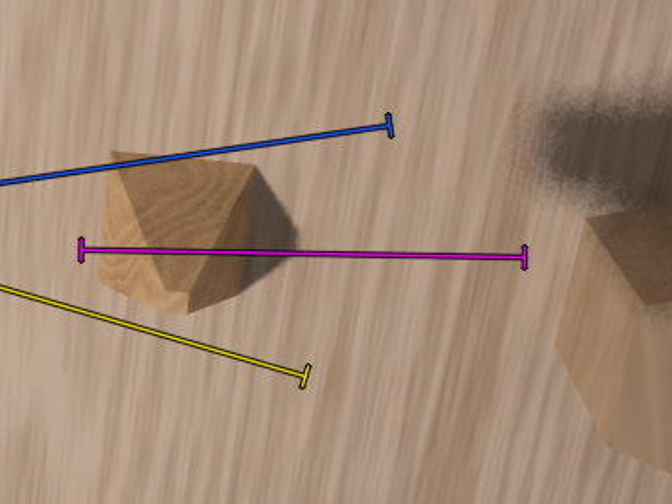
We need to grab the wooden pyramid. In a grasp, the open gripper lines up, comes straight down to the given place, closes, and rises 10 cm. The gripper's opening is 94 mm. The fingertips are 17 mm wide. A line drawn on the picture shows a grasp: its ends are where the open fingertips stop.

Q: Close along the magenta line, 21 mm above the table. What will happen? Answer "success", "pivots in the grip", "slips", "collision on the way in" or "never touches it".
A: success
